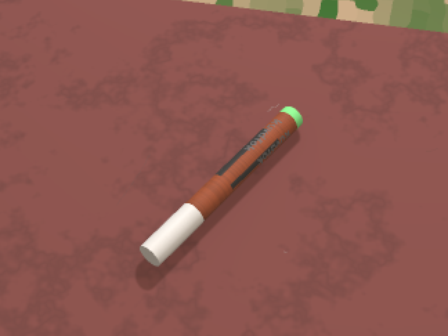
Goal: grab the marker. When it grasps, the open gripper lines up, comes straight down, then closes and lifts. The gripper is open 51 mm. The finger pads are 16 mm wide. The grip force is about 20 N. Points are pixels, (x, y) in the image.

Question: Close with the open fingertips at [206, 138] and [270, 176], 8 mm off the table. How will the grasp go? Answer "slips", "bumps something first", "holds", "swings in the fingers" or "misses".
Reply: holds
